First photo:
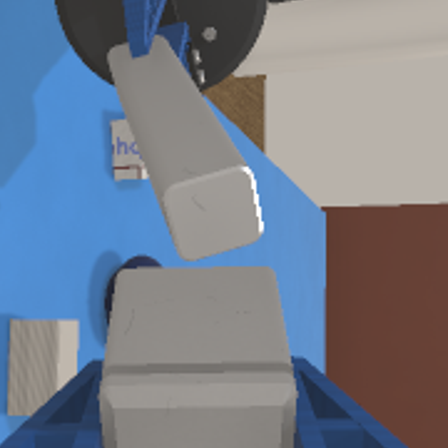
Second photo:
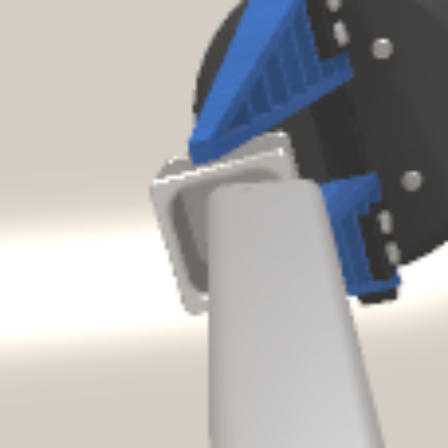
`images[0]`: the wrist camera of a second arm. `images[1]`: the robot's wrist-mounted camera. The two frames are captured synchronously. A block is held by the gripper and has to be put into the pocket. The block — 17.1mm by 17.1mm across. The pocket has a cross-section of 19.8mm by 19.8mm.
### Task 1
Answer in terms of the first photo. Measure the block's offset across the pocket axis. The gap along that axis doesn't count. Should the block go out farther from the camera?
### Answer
Yes
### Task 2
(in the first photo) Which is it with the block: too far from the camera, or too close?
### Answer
Too close to the camera, 6.9 mm.
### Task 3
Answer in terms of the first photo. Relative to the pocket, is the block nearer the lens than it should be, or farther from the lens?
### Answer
Nearer
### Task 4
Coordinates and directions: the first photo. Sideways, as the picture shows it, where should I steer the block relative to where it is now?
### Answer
Further left
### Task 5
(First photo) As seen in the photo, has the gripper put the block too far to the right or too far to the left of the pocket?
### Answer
It has put it too far to the right.
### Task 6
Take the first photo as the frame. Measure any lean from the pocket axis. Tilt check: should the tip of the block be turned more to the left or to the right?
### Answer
left
